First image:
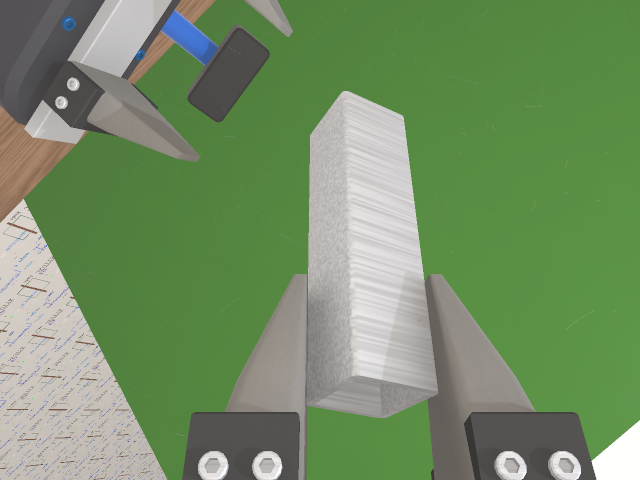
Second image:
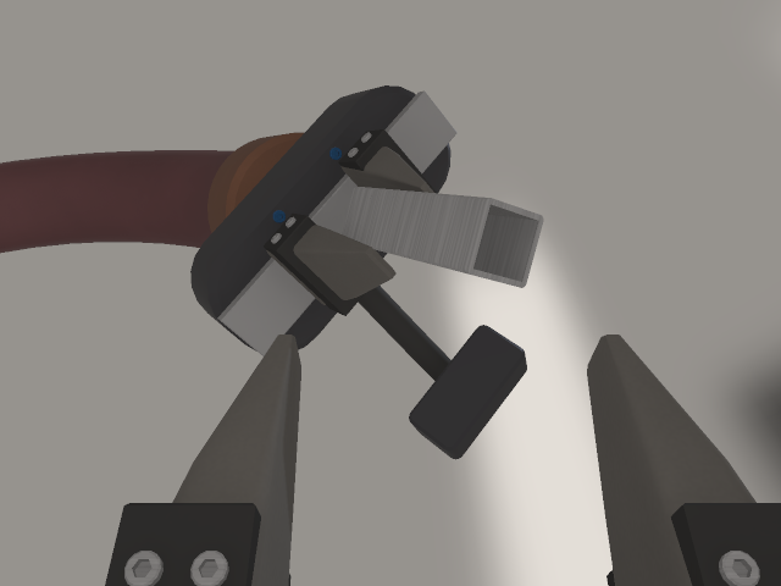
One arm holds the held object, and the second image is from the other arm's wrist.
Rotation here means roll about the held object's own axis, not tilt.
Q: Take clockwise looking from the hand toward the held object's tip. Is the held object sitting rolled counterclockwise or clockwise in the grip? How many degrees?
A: clockwise, 29°
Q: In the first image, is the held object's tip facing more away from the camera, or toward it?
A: away
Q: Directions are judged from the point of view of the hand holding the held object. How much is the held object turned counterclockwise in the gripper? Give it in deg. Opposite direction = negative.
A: -29
